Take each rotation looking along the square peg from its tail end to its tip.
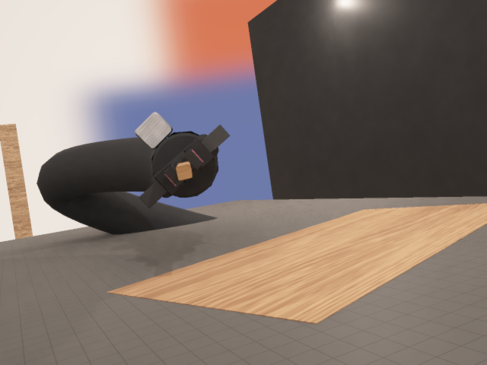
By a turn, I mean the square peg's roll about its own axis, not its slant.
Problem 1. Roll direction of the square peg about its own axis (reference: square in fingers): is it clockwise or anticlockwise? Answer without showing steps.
Anticlockwise
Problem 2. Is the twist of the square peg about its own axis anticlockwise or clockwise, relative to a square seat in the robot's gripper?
Anticlockwise
